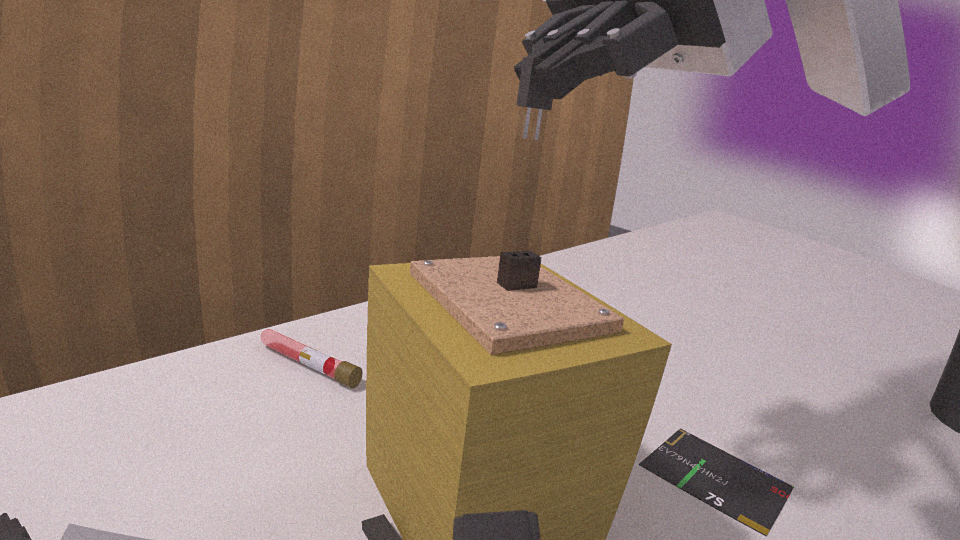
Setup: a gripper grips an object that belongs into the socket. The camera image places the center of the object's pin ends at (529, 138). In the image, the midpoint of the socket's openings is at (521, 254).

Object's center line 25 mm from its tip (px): (539, 70)
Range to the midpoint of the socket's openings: 19.3 cm
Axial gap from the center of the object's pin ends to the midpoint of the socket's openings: 42.4 mm
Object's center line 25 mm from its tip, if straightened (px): (537, 70)
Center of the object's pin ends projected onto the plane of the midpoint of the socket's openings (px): (514, 250)
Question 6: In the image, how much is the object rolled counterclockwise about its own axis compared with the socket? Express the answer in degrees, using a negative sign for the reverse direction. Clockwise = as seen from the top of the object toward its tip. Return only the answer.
+2.6
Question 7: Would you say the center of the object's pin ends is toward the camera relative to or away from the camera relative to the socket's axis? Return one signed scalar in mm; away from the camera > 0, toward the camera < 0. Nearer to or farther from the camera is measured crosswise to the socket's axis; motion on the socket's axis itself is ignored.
+3.8
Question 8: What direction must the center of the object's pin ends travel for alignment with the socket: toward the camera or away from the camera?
Toward
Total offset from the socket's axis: 4.7 mm
